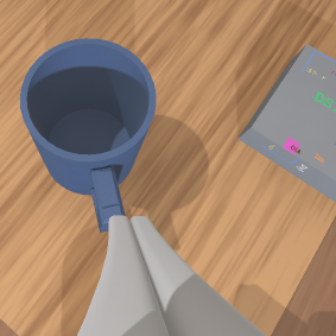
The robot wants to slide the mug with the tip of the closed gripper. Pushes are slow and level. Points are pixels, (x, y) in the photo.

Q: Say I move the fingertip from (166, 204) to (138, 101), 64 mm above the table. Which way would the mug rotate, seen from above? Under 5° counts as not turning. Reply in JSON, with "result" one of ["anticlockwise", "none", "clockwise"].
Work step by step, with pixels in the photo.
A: In the photo, it goes mostly up.
The center of mass is at (90, 140). Projected to the push's height, it's at (90, 124).
The push's line passes right of the center of mass.
Pushing up, right of the center of mass, turns it counterclockwise.
Answer: {"result": "anticlockwise"}
